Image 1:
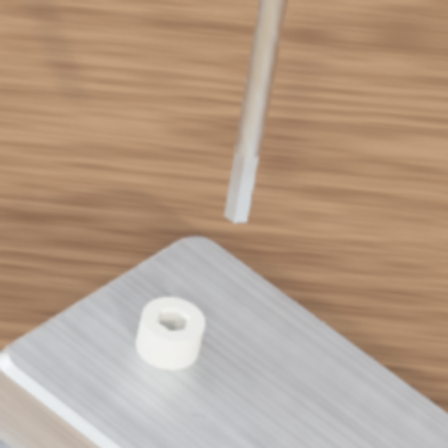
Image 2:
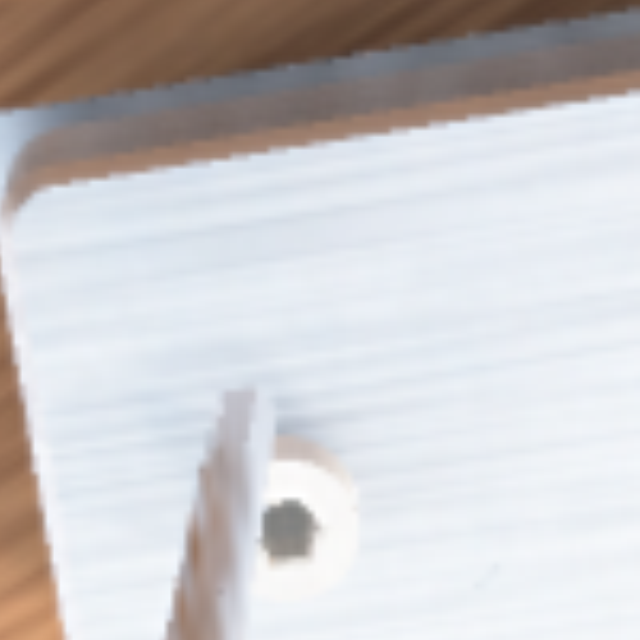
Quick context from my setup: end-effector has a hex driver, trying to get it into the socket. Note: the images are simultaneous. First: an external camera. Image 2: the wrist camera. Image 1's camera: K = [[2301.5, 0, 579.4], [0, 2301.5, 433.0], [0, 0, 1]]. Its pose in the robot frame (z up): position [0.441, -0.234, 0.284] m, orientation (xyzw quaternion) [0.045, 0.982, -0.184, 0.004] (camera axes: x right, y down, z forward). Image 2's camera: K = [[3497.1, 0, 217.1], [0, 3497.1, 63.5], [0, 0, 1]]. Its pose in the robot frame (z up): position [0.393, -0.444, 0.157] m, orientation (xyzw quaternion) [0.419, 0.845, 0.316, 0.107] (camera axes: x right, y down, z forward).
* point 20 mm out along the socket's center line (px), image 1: (201,194)
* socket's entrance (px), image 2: (286,531)

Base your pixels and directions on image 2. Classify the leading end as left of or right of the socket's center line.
left

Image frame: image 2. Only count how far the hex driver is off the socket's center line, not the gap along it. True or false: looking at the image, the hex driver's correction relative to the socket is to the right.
True
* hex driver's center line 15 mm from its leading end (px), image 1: (253,115)
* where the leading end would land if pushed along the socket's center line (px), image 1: (220,282)

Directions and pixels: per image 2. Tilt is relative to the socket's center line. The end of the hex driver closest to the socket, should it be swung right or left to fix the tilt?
It should be swung left.

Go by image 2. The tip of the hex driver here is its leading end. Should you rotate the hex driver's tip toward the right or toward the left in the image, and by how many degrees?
Toward the left, 3.5°
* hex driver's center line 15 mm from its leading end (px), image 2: (227,510)

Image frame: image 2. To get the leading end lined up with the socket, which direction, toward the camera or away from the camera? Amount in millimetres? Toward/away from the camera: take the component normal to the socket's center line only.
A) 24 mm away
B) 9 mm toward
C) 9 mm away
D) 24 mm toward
C

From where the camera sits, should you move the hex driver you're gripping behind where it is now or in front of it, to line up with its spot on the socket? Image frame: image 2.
Behind
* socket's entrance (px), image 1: (173,319)
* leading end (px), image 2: (244,415)
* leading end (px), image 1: (236,216)
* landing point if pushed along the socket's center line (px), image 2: (241,357)

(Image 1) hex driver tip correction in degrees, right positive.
-2.9

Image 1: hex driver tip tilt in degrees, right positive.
2.9
